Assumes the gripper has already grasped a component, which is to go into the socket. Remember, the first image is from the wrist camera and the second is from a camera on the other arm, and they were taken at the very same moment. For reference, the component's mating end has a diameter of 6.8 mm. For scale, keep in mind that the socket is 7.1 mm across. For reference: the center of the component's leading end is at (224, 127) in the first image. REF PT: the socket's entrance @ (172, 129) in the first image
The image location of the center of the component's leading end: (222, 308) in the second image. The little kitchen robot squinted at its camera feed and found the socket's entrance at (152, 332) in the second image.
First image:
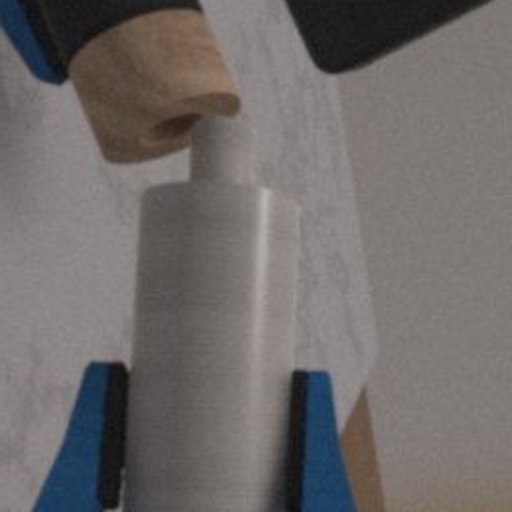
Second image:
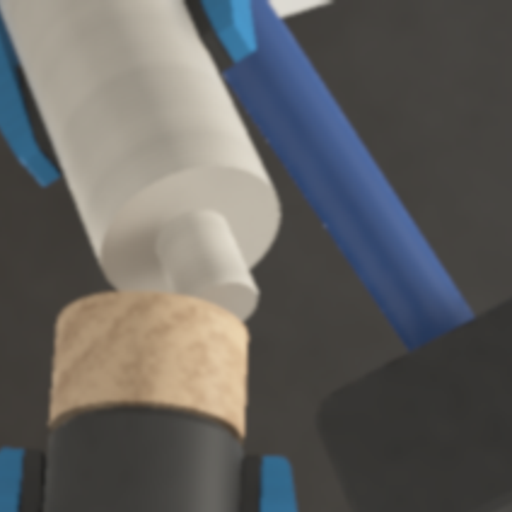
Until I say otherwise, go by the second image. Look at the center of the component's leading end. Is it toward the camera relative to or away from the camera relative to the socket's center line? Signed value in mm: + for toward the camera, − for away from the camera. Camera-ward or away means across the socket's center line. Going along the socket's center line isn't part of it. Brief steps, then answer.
The second image: leading end at (222, 308), socket at (152, 332)
The first image: leading end at (224, 127), socket at (172, 129)
Let g be the gap along the axis, d the offset away from the second image's camera, and s the offset to the right in the second image
s ≈ 5.9 mm
In the second image it looks 2.5 mm out along the axis: 0.91 g - 0.4 d + 0.01 s = 2.5
In the first image it looks 5.2 mm across the axis (right is positive): -0.46 d + 0.89 s = 5.2
Solving: g = 2.7 mm, d = 0.1 mm
Answer: -0.1

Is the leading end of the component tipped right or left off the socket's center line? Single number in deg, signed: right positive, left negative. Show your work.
Leading end at (222, 308)
30 mm back along its center line: (120, 75)
If it were straight, that would be at (235, 10)
The difference has a component of 112.3 px left
At about 10.62 px/mm, that's 112.3 / 10.62 = 10.6 mm
Its tail end leans asin(10.6 / 30) = 21° that way, so its leading end points right
Answer: 21

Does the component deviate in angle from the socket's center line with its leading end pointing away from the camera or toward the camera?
toward
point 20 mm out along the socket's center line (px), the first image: (243, 298)
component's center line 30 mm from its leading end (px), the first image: (209, 407)
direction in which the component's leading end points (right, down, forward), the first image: [0.04, -1.00, 0.08]
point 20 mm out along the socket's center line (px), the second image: (164, 126)
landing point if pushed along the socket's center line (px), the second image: (220, 337)
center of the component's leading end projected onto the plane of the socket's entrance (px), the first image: (214, 103)

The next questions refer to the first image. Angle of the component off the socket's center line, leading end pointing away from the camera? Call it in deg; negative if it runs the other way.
4

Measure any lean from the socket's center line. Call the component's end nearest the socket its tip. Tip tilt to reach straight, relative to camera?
4° toward the camera.
